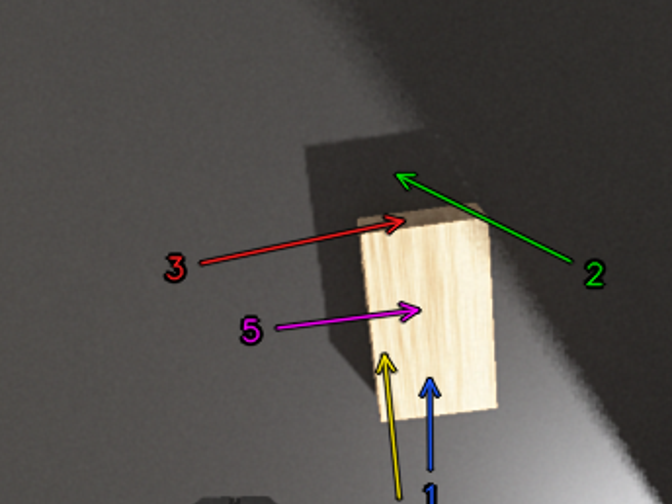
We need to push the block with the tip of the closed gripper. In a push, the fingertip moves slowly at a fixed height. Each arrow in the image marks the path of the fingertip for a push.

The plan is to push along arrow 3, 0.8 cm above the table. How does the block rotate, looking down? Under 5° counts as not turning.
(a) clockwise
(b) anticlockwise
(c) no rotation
a

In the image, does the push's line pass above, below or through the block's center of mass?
Above it

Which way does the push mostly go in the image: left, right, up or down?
right
